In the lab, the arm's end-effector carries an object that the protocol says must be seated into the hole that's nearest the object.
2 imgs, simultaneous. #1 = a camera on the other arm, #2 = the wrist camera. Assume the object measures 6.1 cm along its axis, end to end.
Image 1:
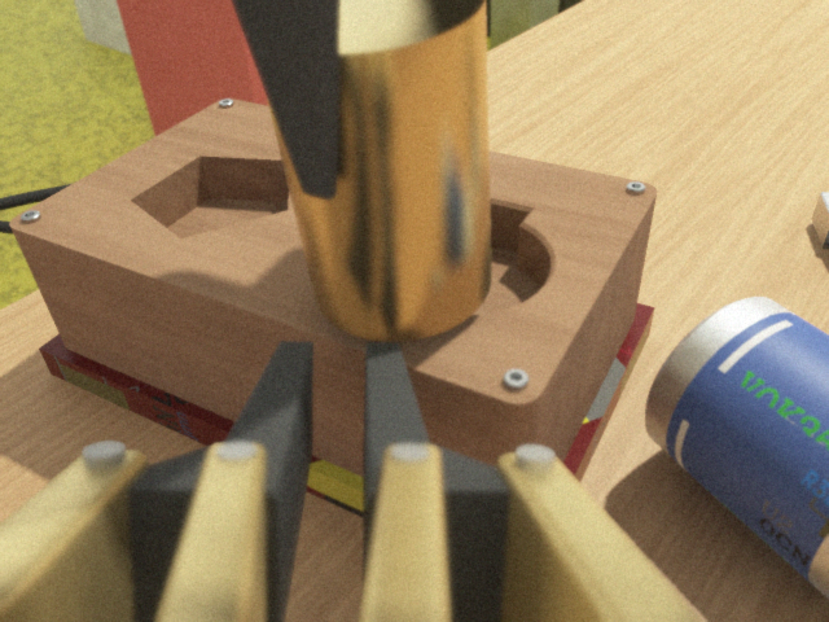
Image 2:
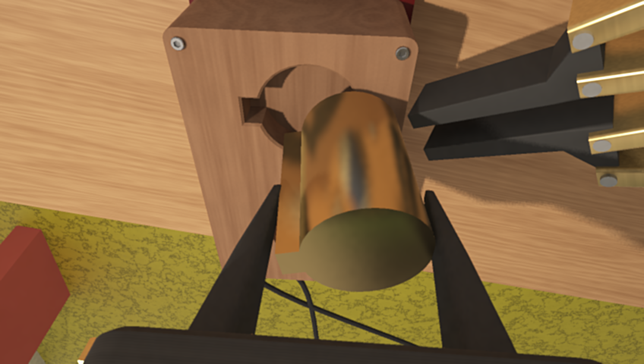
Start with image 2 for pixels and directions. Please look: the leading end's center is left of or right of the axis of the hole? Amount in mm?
right, 17 mm

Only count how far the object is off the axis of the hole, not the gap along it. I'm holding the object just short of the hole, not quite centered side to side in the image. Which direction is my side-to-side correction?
Leftward.

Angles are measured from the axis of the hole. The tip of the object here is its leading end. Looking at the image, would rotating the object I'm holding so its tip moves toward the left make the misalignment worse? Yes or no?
Yes

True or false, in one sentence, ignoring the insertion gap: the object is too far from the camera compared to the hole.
True, it is too far from the camera.

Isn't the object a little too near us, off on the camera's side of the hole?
No

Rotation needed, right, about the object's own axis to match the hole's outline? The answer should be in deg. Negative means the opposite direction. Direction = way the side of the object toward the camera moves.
+10
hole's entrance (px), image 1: [463, 257]
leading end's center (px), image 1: [402, 278]
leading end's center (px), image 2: [349, 135]
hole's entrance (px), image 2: [308, 114]
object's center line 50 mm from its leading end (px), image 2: [362, 227]
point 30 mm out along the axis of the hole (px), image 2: [302, 160]
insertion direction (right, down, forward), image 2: [0.05, -0.67, 0.74]
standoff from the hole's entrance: 3 mm
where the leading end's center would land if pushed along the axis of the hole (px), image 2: [349, 130]
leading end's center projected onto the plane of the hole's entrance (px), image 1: [403, 289]
